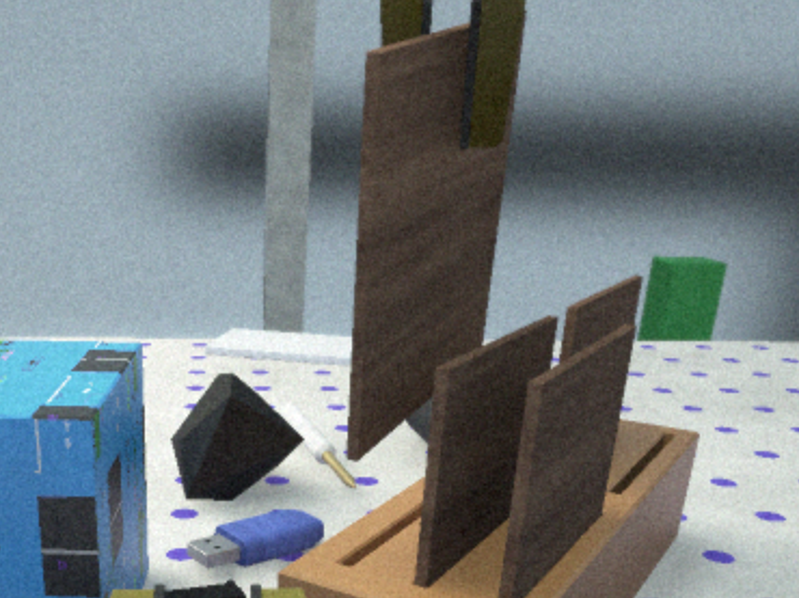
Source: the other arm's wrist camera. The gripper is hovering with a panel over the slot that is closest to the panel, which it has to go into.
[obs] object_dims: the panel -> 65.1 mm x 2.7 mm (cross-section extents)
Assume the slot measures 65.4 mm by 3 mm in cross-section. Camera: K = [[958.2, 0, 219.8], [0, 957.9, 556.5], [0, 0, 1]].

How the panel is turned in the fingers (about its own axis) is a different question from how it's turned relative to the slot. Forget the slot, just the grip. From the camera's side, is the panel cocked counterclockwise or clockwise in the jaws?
clockwise
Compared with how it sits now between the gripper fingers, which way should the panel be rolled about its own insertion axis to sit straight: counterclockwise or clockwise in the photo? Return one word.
counterclockwise
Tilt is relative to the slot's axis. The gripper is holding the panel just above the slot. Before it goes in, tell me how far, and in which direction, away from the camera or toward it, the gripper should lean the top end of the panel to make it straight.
10 degrees, away from the camera
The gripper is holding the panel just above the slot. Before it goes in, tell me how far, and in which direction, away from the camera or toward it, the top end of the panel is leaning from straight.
10 degrees, toward the camera
